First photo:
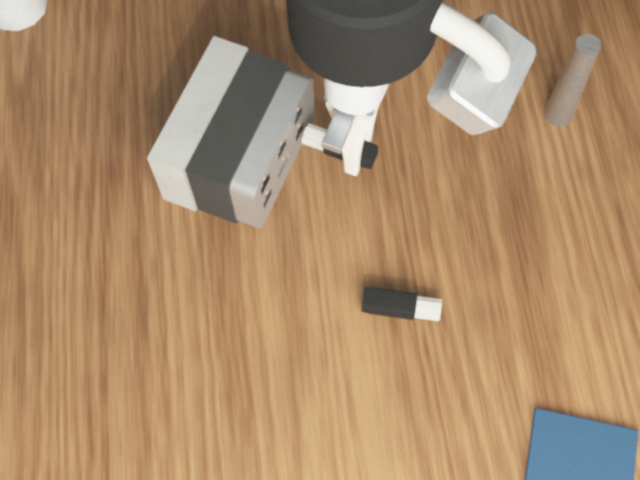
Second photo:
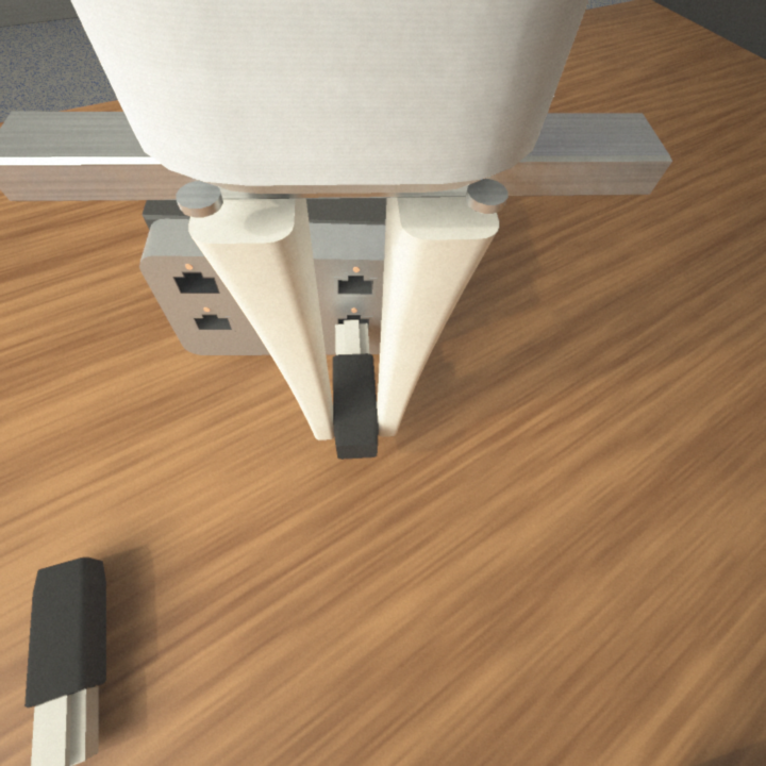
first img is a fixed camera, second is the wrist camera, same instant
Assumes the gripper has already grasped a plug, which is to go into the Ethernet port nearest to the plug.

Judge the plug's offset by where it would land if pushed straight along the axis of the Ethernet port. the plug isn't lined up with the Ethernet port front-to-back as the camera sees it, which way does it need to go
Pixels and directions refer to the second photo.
back, away from the camera
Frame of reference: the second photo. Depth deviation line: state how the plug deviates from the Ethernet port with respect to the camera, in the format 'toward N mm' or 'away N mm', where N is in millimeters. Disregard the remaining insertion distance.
toward 2.8 mm
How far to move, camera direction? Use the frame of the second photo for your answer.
2.8 mm away from the camera.
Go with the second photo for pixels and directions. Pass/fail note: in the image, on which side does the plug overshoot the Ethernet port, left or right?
Left
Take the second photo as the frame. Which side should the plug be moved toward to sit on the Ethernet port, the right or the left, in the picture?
right
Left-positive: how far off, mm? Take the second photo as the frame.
0.7 mm
